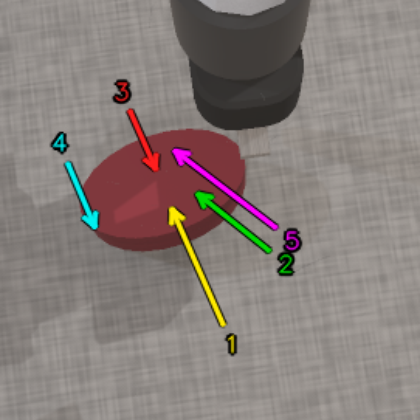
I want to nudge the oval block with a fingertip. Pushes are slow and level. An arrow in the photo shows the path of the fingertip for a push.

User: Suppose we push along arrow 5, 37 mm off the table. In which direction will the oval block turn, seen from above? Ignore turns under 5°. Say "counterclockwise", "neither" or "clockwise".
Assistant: counterclockwise
